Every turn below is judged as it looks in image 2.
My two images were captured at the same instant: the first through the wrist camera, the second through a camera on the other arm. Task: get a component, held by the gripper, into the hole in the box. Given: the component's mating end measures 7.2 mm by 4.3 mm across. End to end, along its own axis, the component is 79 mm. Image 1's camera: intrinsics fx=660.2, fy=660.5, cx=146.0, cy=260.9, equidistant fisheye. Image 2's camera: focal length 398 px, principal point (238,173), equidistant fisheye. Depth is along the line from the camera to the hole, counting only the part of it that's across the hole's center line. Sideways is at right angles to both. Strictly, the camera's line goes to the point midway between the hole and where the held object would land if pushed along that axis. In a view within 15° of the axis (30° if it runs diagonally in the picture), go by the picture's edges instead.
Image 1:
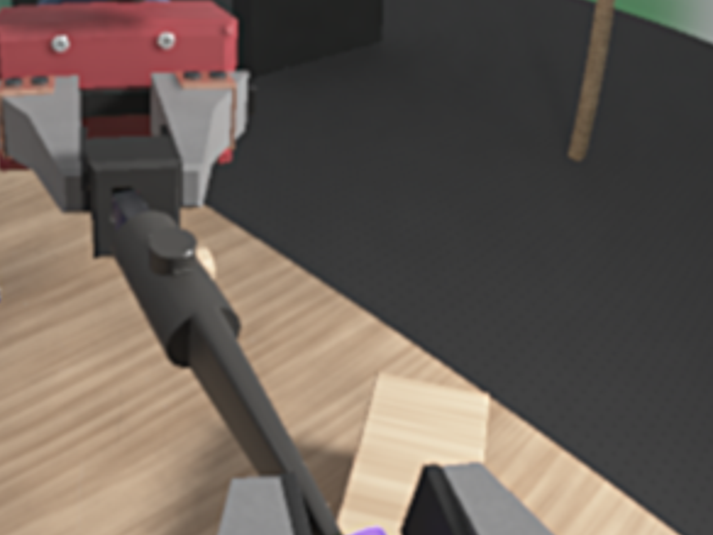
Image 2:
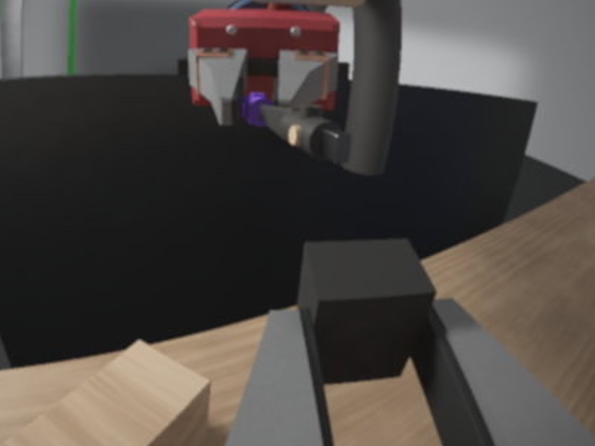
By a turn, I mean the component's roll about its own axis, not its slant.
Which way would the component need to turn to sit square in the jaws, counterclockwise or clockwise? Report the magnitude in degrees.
counterclockwise, 1 deg
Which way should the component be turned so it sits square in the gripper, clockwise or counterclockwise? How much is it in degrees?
counterclockwise, 1 deg
